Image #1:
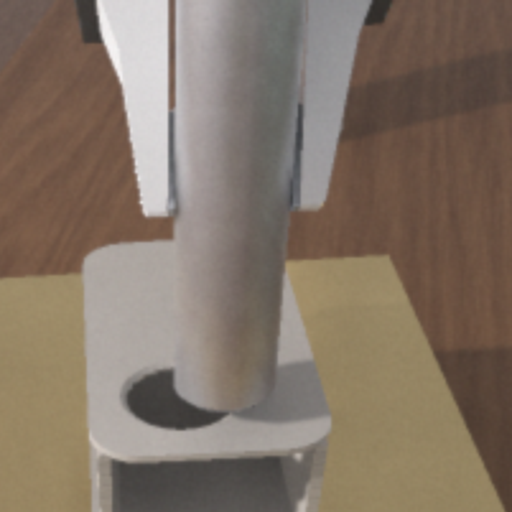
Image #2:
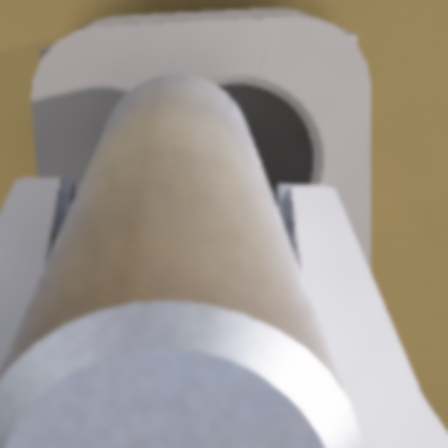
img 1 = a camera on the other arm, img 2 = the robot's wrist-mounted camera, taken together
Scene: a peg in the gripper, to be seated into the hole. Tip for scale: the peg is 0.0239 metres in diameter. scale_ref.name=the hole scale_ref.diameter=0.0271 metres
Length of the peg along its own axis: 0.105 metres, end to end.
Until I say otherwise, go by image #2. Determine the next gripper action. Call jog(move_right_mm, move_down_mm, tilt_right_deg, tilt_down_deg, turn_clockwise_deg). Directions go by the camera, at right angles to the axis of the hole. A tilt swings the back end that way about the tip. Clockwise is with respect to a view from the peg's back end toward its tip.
jog(10.0, 4.0, -1, -1, 0)
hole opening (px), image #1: (181, 394)
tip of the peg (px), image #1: (224, 388)
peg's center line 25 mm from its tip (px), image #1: (228, 292)
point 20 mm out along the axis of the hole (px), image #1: (183, 321)
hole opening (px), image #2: (235, 163)
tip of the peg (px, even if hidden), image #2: (176, 144)
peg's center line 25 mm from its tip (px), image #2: (175, 179)
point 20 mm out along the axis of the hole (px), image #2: (240, 189)
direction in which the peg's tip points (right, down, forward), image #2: [0.01, -0.26, 0.97]
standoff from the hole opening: 3.9 mm
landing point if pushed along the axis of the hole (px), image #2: (177, 140)
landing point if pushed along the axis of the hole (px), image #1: (223, 402)
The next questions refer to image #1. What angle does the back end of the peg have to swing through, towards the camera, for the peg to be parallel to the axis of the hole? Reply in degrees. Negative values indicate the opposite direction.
1.0
